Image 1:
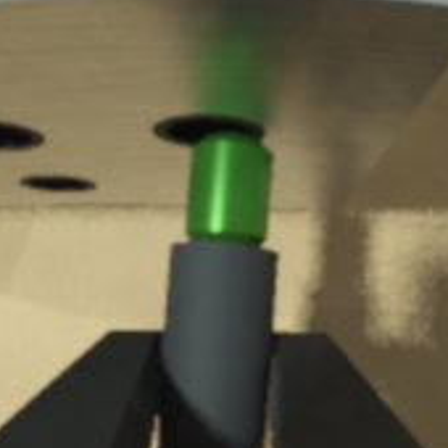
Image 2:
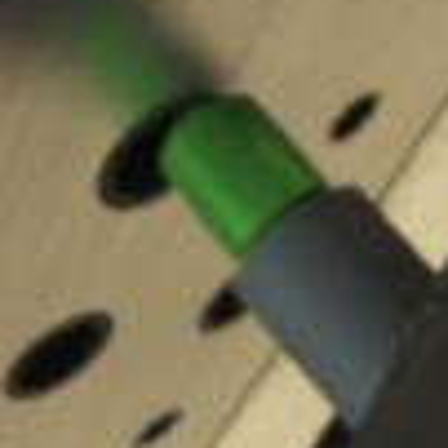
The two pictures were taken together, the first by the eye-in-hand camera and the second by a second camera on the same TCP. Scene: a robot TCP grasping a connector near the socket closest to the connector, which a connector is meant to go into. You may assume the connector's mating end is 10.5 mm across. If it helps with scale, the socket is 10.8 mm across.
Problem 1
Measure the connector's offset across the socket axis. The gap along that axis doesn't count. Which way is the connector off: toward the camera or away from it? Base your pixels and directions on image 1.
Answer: Away from the camera, 2 mm.
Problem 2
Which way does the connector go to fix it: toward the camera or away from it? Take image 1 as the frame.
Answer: Toward the camera, 2 mm.
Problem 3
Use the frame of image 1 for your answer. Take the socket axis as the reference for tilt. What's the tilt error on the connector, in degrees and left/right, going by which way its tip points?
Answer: 2.6° right
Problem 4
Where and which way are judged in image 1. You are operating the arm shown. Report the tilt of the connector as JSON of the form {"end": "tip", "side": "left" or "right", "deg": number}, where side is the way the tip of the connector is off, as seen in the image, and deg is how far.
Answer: {"end": "tip", "side": "right", "deg": 2.6}
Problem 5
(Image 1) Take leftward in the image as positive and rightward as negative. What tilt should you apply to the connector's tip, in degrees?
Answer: 2.6°
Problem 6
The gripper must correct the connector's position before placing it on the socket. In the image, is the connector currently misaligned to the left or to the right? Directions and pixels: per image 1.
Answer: To the right
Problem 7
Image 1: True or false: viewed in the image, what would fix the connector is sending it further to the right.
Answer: False
